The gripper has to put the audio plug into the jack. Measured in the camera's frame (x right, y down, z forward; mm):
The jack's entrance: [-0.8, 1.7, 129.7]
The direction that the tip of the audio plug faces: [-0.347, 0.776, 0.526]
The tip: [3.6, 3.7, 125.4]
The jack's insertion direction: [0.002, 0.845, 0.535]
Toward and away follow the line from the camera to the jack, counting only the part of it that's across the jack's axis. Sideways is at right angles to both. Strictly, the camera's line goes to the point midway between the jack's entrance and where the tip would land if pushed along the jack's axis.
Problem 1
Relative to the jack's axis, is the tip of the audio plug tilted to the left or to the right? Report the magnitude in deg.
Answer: 20 degrees left
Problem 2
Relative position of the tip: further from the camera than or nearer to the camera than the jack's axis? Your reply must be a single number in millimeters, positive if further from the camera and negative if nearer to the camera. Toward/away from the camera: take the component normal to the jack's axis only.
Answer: -4.6
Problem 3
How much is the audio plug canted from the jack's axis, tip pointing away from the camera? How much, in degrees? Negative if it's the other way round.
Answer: +2
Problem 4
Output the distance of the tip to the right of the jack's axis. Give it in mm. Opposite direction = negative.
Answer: +4.4
